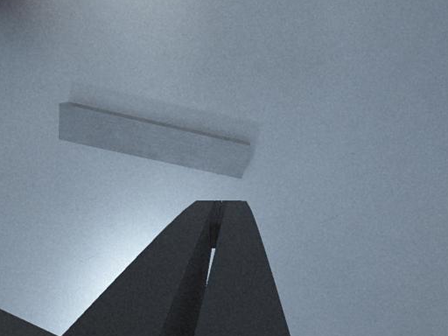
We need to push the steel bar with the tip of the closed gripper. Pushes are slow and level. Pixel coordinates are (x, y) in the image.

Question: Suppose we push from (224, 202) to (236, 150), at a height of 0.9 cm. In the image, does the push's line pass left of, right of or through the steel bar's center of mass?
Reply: Right of it

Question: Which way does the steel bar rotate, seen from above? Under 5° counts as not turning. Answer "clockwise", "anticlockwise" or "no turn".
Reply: anticlockwise
